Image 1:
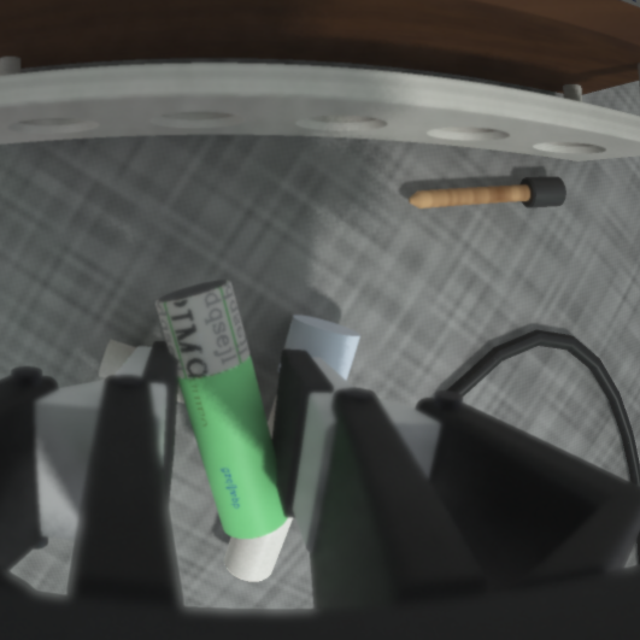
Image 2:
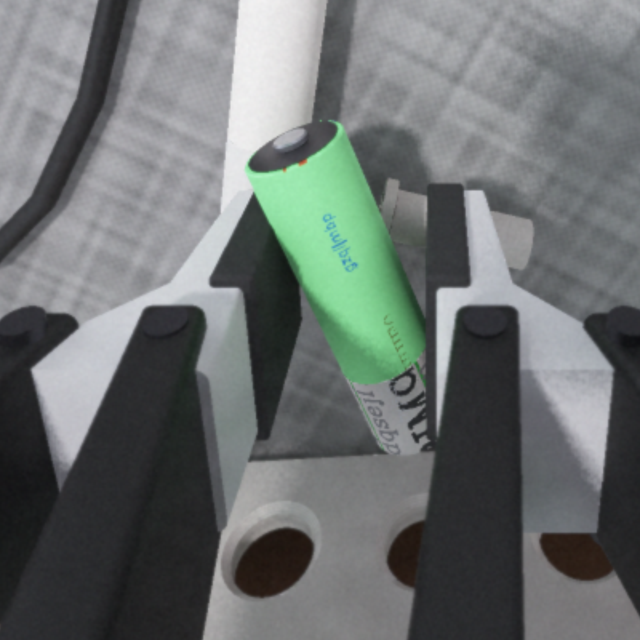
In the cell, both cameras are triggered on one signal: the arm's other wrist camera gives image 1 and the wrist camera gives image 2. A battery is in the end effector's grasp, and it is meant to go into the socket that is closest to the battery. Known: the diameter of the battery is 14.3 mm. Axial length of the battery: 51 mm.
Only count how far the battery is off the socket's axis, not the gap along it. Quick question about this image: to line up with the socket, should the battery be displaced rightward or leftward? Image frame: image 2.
It should be displaced leftward.
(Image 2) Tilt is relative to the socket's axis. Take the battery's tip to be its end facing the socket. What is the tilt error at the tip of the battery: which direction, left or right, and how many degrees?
Right, 15°
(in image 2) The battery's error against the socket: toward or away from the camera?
Toward
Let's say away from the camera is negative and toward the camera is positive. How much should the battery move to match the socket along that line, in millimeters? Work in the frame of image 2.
-3.5 mm
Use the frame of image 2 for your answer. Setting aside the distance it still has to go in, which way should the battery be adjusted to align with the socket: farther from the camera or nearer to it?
Farther
